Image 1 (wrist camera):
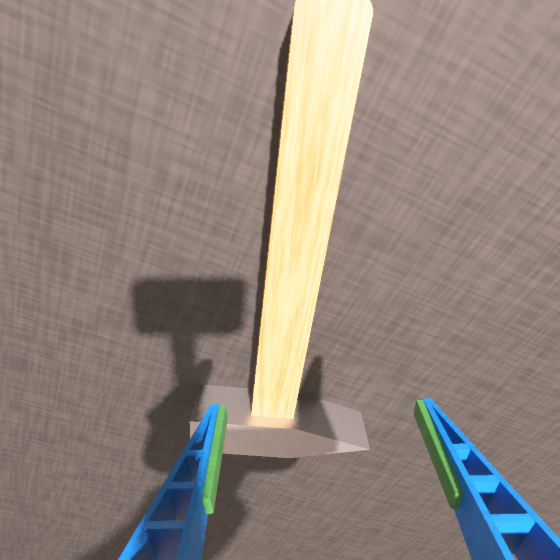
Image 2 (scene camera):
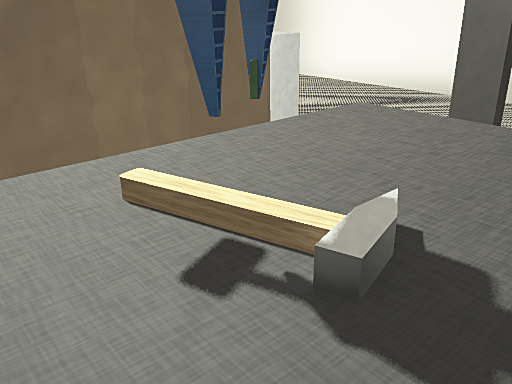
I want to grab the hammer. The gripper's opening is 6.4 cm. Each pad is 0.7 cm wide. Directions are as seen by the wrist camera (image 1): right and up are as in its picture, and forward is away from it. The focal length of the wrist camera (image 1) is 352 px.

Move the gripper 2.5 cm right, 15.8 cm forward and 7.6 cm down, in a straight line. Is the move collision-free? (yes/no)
no
